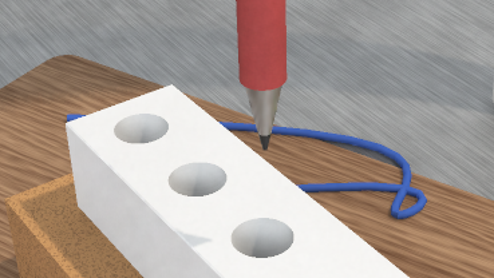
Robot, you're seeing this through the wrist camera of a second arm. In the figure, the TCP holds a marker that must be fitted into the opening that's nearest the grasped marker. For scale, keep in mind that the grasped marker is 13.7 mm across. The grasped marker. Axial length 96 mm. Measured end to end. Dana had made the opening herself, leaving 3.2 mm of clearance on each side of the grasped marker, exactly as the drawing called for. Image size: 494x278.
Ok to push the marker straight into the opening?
Yes. It's lined up and straight, so push it straight in.
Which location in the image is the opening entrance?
(262, 237)
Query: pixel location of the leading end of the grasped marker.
(265, 149)
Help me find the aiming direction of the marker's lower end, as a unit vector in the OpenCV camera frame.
[0.02, 0.82, 0.56]
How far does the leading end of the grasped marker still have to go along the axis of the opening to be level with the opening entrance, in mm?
34.0 mm
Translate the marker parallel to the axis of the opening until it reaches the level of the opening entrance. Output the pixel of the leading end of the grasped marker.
(267, 237)
